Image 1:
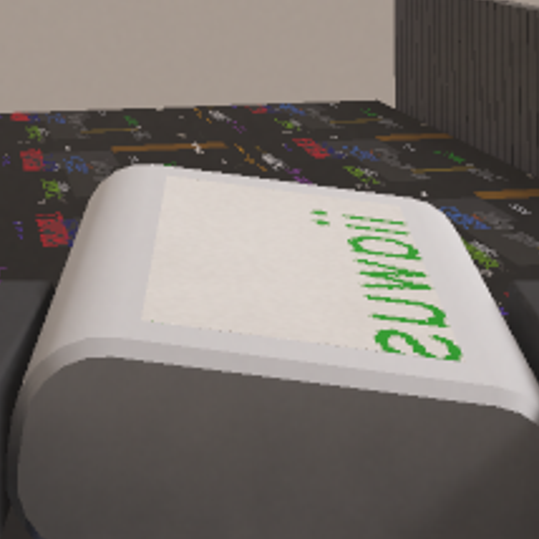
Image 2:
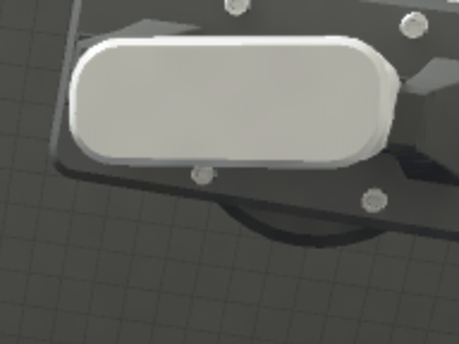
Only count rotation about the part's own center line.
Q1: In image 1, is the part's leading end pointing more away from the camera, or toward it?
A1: away
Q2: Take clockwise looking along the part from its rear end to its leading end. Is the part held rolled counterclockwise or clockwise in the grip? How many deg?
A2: 7.8° clockwise
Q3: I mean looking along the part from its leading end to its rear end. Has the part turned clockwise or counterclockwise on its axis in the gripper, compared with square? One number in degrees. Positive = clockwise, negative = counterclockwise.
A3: -7.8
